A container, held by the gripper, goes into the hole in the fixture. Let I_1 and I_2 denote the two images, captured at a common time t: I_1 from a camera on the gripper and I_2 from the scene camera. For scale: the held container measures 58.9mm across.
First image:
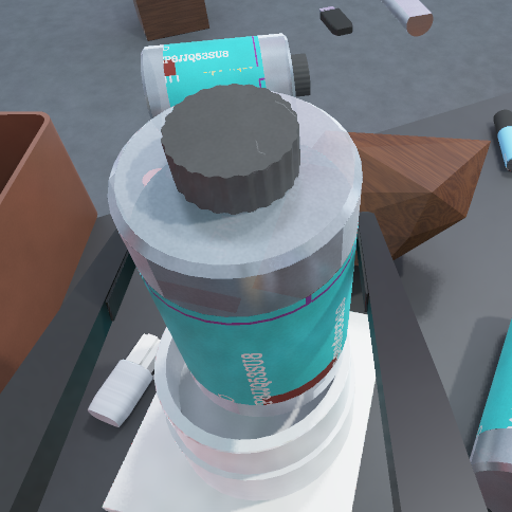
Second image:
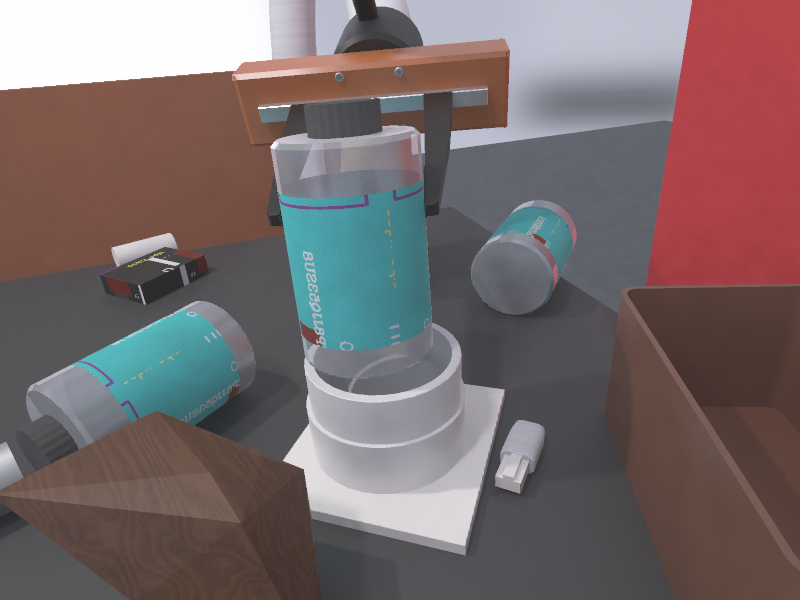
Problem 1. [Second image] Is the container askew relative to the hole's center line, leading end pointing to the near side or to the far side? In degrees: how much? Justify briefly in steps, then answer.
Leading end at (369, 347)
50 mm back along its center line: (357, 243)
If it were straight, that would be at (359, 246)
The difference has a component of 3.4 px to the far side
At about 0.85 px/mm, that's 3.4 / 0.85 = 4.0 mm
Its back end leans asin(4.0 / 50) = 5° that way, so its leading end points to the near side
Final answer: 5 deg to the near side
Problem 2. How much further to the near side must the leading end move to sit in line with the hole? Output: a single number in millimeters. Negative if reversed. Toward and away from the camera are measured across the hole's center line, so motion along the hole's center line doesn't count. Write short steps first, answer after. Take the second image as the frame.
The second image: leading end at (369, 347), hole at (382, 353)
The first image: leading end at (268, 336), hole at (254, 349)
Let g be the gap along the axis, d the offset away from the second image's camera, and s the offset to the right in the second image
s ≈ -5.8 mm
In the second image it looks 3.0 mm out along the axis: 0.84 g + 0.54 d + 0.01 s = 3.0
In the first image it looks 3.1 mm out along the axis: 0.48 g - 0.87 d + 0.12 s = 3.1
Solving: g = 4.8 mm, d = -1.7 mm
Final answer: -1.7
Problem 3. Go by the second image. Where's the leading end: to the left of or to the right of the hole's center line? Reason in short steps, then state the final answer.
Leading end at (369, 347), hole at (382, 353)
Gap along the axis ≈ 4.7 mm
Pushed straight in, it lands at (370, 356)
Its miss has a component of 12.5 px left
Scale that way ≈ 2.15 px/mm
Offset = 12.5 / 2.15 = 5.8 mm
Final answer: left
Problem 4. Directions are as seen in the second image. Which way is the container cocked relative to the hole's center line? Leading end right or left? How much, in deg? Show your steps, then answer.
Leading end at (369, 347)
50 mm back along its center line: (357, 243)
If it were straight, that would be at (359, 246)
The difference has a component of 1.8 px left
At about 2.38 px/mm, that's 1.8 / 2.38 = 0.8 mm
Its back end leans asin(0.8 / 50) = 1° that way, so its leading end points right
Final answer: 1 deg right
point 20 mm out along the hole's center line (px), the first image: (247, 322)
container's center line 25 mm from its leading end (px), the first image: (262, 305)
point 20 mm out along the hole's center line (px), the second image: (379, 315)
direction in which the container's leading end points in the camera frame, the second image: [0.08, 0.92, 0.38]
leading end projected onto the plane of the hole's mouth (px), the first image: (269, 342)
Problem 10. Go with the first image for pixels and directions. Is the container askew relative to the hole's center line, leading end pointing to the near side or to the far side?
far side
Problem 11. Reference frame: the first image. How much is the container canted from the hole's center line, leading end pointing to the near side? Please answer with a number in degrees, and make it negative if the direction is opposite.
-5
